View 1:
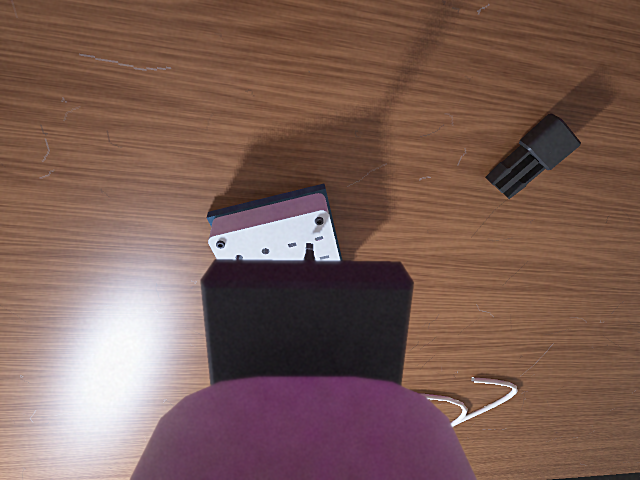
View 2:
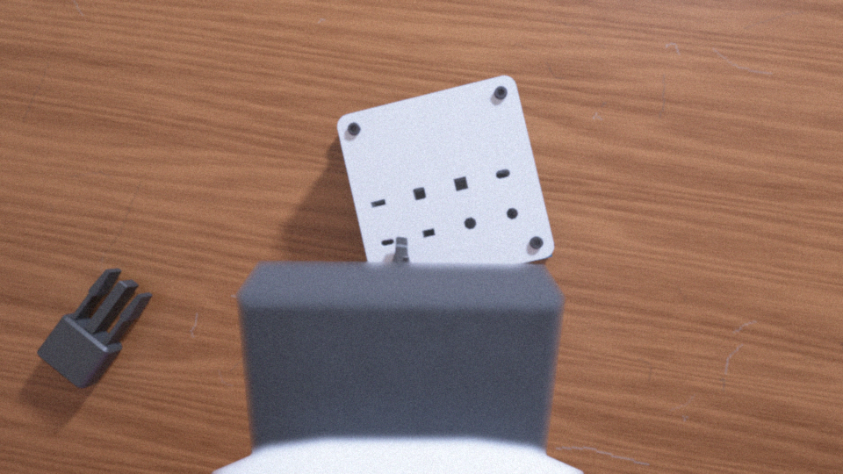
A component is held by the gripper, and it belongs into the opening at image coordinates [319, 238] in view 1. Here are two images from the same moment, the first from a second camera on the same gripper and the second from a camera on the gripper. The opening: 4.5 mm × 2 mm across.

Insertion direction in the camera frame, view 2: [0.06, 0.01, 1.00]
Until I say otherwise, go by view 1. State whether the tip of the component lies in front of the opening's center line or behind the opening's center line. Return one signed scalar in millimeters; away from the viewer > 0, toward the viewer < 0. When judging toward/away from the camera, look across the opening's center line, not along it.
1
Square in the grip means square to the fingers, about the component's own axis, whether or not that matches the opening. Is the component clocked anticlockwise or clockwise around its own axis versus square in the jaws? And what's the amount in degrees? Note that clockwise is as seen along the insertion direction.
7.3° clockwise
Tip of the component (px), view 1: [309, 244]
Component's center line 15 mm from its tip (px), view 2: [401, 255]
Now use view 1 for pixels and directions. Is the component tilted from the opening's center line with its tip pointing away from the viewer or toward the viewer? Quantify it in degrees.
20.1° away
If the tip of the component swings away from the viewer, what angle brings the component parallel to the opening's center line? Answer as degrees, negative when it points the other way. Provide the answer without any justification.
-20.1
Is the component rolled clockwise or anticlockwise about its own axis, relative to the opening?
Clockwise
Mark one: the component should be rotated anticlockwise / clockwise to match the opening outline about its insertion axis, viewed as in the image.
anticlockwise
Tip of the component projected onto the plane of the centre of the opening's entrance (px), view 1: [309, 241]
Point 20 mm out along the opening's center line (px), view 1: [323, 264]
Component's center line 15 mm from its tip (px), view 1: [309, 255]
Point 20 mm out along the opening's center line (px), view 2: [378, 243]
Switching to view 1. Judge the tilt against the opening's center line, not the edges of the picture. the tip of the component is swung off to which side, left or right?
right
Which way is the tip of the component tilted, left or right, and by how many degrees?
Right, 2.3 degrees
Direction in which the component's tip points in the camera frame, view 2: [-0.03, -0.32, 0.95]
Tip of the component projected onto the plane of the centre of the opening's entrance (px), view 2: [402, 238]
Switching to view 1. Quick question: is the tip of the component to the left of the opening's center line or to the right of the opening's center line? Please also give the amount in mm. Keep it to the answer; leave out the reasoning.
5 mm left
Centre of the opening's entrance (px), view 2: [387, 242]
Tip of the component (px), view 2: [401, 238]
